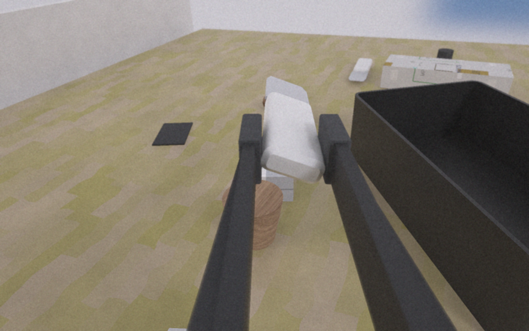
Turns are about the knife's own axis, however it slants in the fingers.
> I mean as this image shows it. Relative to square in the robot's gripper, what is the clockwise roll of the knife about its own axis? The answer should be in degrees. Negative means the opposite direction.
20

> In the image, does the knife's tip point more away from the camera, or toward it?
away

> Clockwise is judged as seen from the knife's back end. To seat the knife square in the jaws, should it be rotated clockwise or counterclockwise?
counterclockwise

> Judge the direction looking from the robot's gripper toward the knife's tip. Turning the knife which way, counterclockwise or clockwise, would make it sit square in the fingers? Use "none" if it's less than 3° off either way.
counterclockwise

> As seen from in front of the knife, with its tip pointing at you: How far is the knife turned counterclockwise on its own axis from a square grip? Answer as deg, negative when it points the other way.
20
